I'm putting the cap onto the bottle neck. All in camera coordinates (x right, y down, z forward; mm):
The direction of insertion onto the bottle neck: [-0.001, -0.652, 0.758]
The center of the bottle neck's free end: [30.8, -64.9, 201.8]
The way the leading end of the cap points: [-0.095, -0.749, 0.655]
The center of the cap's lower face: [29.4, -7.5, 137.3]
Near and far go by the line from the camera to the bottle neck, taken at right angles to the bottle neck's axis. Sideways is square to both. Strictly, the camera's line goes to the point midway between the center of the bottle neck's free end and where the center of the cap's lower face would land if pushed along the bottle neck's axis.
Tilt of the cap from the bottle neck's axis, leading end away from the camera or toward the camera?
toward

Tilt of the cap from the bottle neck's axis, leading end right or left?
left

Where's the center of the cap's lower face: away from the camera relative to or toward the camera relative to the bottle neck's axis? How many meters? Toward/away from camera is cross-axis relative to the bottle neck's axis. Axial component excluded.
away, 0.0009 m

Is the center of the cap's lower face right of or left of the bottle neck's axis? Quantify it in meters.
left, 0.0019 m
